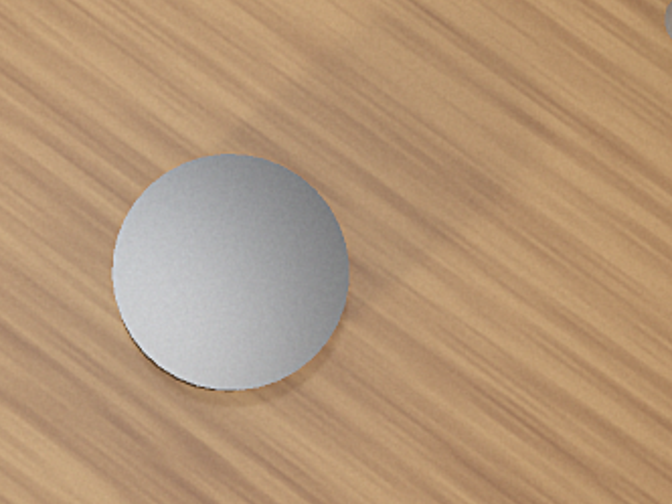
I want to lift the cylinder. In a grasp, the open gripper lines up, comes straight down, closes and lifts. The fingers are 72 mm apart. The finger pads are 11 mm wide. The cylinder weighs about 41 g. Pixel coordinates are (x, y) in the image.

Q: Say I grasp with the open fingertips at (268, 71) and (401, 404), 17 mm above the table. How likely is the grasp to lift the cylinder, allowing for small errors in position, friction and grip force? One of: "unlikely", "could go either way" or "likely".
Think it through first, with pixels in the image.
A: Way in: clear.
The fingers overlap it by 10 mm from their tips.
They only catch its edge, so the first finger pushes it aside.
Answer: unlikely
